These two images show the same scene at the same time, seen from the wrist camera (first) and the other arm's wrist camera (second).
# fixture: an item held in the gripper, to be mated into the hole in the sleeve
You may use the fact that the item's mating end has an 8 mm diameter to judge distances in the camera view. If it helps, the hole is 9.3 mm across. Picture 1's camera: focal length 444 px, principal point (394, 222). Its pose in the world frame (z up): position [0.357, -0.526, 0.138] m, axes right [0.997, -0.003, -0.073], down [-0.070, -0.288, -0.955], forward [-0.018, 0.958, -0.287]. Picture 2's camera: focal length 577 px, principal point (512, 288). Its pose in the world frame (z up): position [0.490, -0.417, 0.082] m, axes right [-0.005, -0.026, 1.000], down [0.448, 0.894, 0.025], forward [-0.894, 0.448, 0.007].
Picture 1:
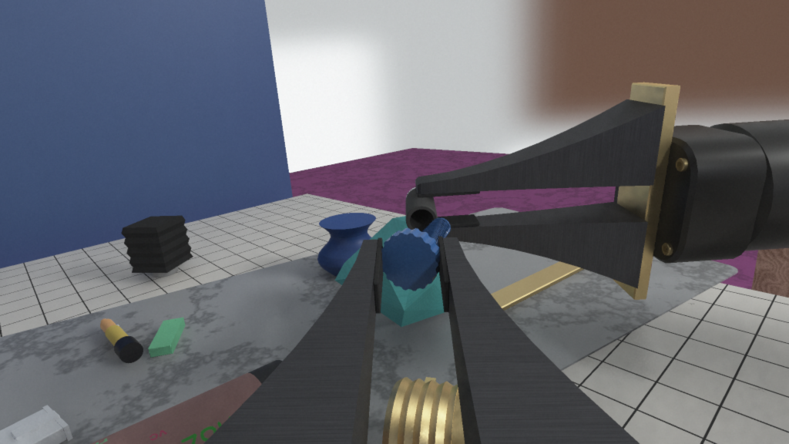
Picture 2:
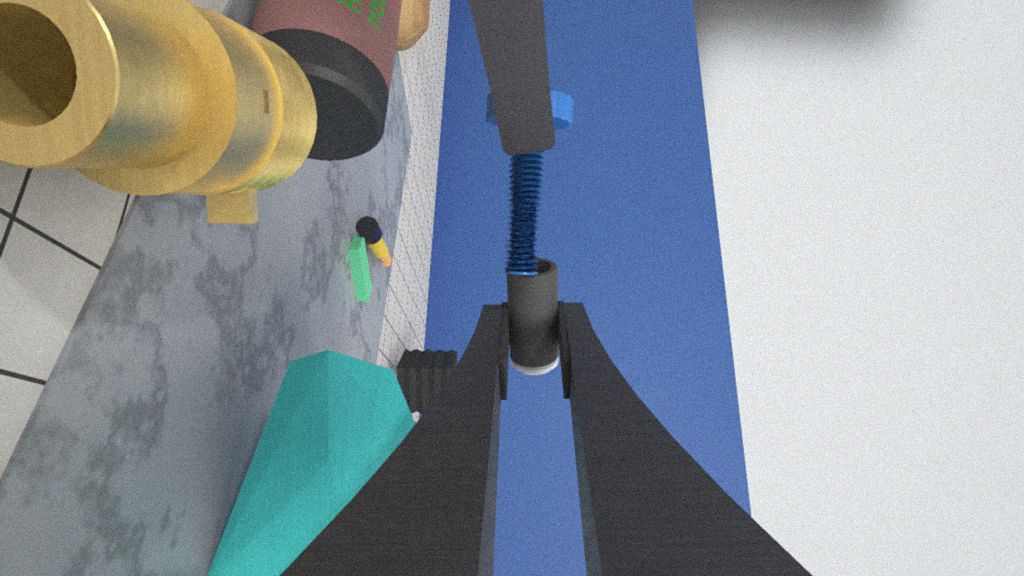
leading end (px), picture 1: (441, 227)
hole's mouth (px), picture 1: (421, 220)
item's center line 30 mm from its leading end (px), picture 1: (416, 252)
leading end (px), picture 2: (520, 273)
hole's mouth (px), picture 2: (532, 266)
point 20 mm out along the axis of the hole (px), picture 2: (530, 184)
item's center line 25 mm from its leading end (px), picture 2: (526, 161)
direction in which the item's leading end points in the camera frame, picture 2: [-0.05, 0.99, 0.10]
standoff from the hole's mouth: 1.4 mm
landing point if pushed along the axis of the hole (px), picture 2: (520, 279)
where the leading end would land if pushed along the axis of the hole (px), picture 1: (440, 225)
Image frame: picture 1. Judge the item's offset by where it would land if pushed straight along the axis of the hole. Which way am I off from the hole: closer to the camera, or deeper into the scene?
Deeper into the scene.
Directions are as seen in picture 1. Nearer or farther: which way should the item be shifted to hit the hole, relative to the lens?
Nearer
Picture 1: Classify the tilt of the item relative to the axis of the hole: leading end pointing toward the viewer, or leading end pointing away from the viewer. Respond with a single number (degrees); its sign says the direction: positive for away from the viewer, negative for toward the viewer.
+7
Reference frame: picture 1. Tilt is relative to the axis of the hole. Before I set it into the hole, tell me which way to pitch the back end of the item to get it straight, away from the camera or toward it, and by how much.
Away from the camera by 7°
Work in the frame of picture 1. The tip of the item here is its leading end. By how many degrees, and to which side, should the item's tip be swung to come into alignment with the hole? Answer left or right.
19 degrees, left
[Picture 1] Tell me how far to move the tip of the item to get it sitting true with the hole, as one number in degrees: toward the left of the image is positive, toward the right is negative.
19°
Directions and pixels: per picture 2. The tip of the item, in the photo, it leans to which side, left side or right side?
left
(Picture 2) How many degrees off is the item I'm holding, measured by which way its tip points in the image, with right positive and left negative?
-5°
